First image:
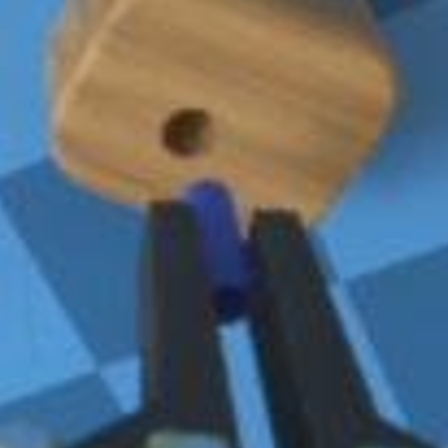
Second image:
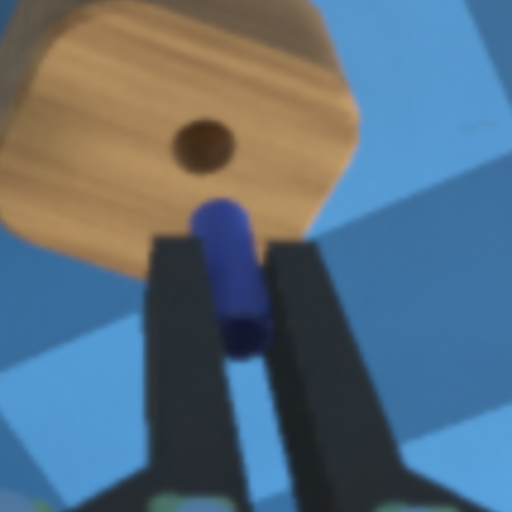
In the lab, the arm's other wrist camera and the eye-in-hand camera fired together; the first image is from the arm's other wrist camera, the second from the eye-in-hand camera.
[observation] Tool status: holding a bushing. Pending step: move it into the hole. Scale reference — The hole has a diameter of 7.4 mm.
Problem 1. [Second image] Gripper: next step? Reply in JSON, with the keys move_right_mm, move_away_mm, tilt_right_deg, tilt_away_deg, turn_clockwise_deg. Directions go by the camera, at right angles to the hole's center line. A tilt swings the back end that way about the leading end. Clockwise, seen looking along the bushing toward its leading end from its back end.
{"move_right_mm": 0.0, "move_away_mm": -0.1, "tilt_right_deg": 0, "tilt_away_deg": 0, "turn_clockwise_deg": 0}
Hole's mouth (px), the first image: [190, 133]
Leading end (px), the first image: [204, 201]
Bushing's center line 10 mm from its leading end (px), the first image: [215, 252]
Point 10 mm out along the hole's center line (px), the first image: [199, 177]
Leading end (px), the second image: [218, 223]
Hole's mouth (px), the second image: [203, 147]
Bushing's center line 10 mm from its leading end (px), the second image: [230, 280]
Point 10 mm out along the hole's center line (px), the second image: [213, 196]
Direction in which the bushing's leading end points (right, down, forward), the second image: [0.05, -0.57, 0.82]
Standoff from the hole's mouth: 15.2 mm
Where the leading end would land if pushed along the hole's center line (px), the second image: [203, 148]
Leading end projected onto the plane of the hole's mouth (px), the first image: [190, 133]
